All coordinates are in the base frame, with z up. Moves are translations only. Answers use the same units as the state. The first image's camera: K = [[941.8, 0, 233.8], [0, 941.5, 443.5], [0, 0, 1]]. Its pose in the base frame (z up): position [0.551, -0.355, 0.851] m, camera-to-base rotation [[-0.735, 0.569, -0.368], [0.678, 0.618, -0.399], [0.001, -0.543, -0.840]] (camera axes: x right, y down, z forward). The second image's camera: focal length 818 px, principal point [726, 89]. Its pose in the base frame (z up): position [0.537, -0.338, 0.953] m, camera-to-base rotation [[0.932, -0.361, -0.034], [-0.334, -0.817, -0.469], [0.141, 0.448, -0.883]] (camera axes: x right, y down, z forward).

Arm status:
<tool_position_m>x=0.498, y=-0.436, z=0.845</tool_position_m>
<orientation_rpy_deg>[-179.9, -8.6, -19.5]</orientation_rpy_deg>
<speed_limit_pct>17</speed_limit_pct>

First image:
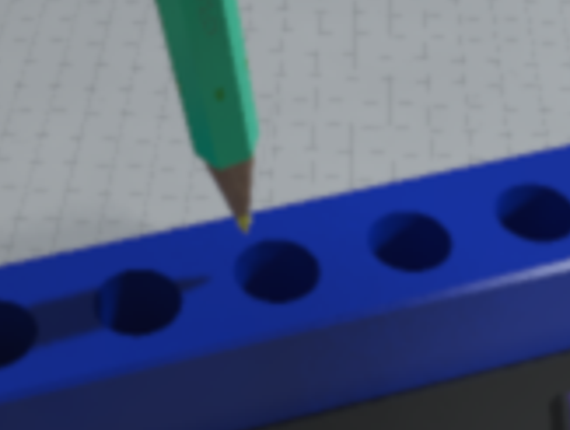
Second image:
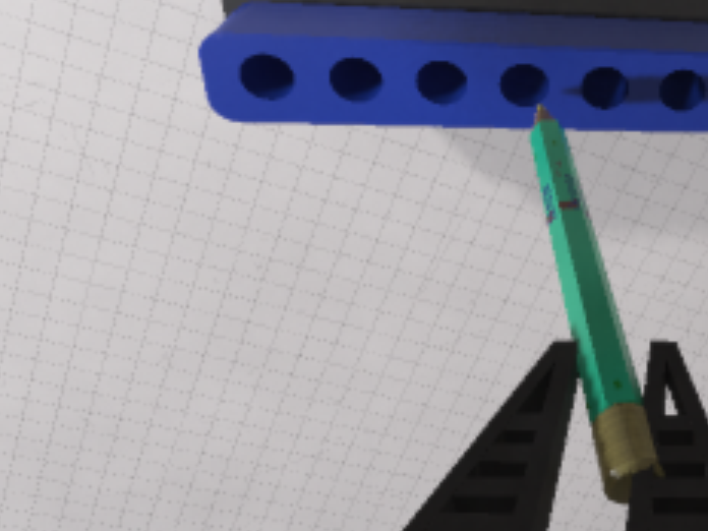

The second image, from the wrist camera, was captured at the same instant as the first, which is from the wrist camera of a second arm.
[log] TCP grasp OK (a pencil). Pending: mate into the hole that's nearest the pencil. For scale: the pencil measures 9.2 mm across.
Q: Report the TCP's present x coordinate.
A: 0.498
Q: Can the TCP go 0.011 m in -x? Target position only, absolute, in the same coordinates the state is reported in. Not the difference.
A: x=0.487, y=-0.436, z=0.845
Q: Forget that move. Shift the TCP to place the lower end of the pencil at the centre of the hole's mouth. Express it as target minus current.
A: x=-0.003, y=0.004, z=-0.008
